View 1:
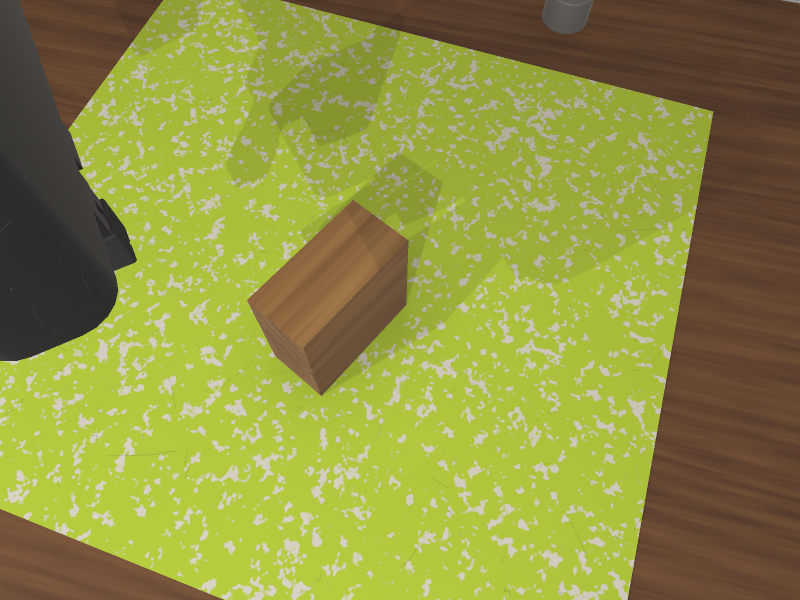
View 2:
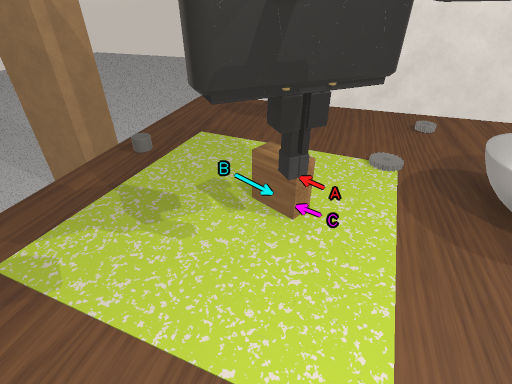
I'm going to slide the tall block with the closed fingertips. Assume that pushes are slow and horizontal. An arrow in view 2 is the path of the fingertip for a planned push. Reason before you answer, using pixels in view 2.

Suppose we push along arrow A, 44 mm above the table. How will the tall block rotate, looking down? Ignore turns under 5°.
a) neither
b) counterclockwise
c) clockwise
Center of mass: [281, 179]
Path: [322, 187] to [301, 178]
The line of the push goes through the center of mass.
That leaves almost no lever to turn it.
Answer: a
